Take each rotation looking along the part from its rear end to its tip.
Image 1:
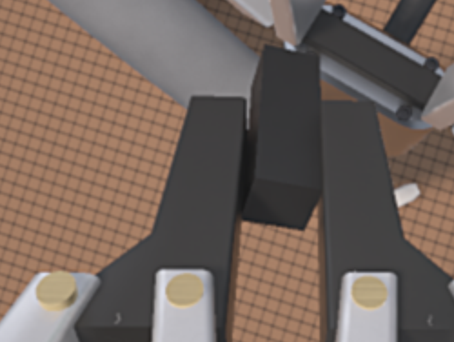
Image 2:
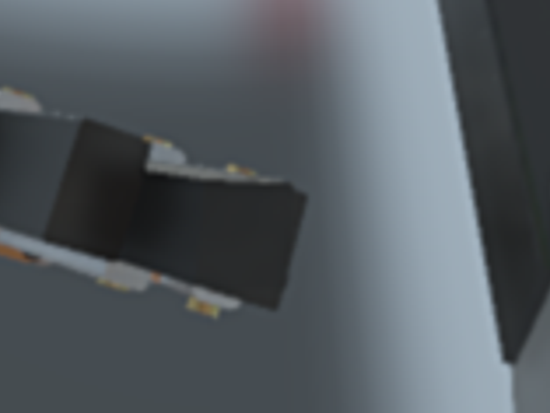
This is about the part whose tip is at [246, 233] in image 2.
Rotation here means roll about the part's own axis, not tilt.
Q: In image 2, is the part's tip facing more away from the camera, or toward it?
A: Toward
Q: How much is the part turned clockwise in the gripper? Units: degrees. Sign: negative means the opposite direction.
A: 14
